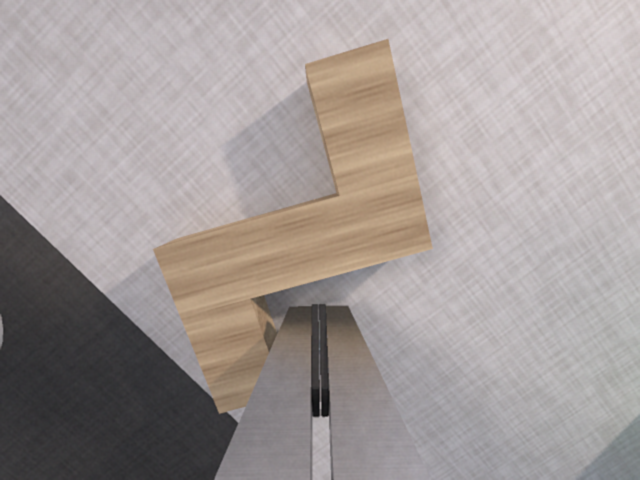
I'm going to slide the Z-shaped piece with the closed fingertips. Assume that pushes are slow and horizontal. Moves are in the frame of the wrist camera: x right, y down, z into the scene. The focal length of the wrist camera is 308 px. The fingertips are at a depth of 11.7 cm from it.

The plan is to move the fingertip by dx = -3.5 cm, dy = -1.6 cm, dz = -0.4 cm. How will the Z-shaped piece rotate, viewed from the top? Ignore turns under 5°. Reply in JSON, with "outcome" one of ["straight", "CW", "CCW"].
{"outcome": "CW"}
